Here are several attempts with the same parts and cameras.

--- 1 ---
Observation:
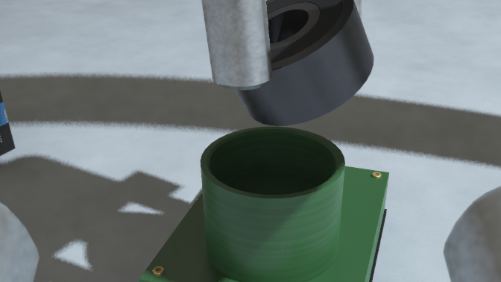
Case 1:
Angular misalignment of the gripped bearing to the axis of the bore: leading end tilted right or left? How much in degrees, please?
right, 23°
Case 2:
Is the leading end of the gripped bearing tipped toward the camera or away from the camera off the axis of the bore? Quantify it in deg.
away, 13°
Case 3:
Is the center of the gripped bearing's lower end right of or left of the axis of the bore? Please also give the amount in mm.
right, 11.6 mm
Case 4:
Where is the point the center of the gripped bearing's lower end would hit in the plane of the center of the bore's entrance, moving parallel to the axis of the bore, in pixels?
(303, 159)

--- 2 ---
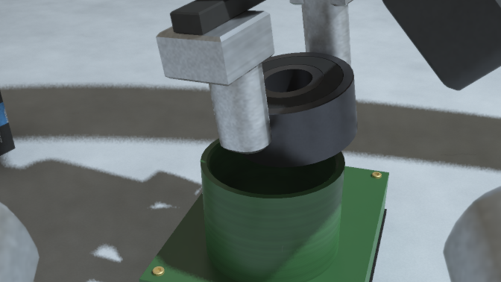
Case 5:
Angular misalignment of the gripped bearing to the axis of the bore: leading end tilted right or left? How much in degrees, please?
right, 9°
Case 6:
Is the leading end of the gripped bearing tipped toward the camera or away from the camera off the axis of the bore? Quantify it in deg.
away, 5°
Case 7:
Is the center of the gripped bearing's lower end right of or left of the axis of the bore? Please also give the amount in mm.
right, 8.4 mm
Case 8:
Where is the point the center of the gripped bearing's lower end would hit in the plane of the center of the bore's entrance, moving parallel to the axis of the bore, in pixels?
(294, 146)

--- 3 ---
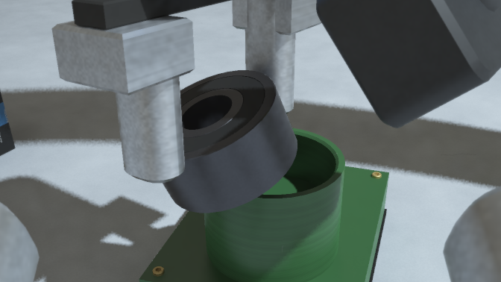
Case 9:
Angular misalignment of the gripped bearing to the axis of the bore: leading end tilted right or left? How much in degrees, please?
right, 20°
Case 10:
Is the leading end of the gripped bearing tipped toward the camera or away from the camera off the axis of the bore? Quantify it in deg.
away, 7°
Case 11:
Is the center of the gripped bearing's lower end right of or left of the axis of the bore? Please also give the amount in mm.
left, 14.3 mm
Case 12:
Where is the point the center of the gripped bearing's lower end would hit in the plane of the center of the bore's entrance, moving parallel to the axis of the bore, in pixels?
(232, 184)

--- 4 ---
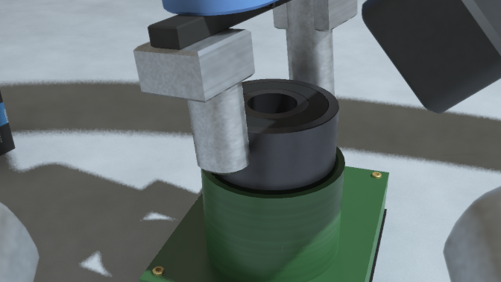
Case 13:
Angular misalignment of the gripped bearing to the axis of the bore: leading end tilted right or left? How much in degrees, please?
0°
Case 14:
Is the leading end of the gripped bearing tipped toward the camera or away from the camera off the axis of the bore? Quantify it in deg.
0°
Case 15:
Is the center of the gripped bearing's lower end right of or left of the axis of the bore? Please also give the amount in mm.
left, 0.1 mm
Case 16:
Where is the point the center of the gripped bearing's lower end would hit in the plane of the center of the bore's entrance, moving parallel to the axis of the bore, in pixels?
(272, 158)

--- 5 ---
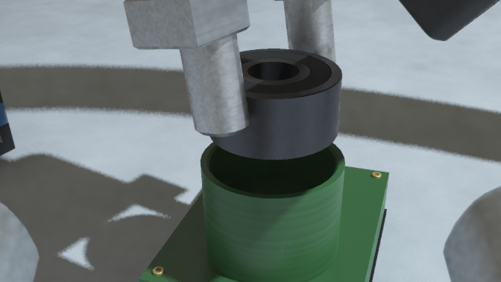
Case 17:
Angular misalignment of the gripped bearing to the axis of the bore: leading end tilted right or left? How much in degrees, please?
0°
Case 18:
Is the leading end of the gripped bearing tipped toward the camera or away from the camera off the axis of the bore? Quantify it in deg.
0°
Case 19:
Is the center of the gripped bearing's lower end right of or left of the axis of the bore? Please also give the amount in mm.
right, 0.1 mm
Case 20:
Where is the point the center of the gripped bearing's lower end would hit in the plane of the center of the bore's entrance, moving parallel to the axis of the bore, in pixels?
(272, 158)

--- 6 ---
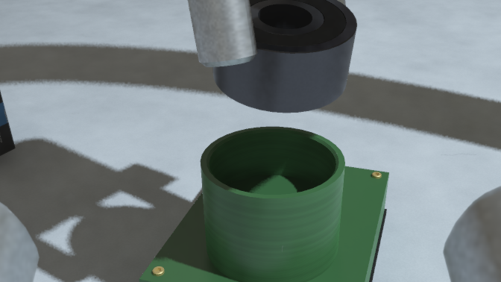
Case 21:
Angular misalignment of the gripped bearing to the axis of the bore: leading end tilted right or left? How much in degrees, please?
left, 4°
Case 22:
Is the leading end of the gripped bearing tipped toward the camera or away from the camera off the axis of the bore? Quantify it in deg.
away, 10°
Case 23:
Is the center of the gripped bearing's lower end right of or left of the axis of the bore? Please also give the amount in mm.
right, 2.4 mm
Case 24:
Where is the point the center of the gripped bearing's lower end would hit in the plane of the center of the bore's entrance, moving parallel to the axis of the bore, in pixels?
(278, 153)

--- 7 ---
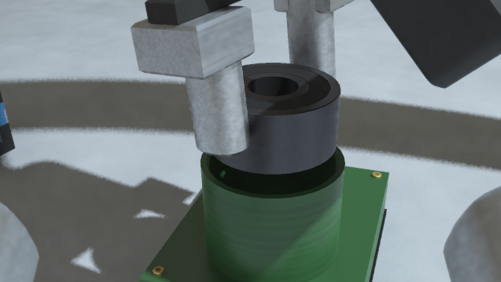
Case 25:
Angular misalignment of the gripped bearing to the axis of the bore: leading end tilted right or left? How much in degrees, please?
0°
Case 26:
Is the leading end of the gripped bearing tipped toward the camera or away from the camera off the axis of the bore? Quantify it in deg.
0°
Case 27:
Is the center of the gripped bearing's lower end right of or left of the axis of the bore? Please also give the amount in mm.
0.0 mm
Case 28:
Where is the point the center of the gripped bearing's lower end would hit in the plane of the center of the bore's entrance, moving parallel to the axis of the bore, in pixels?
(272, 158)
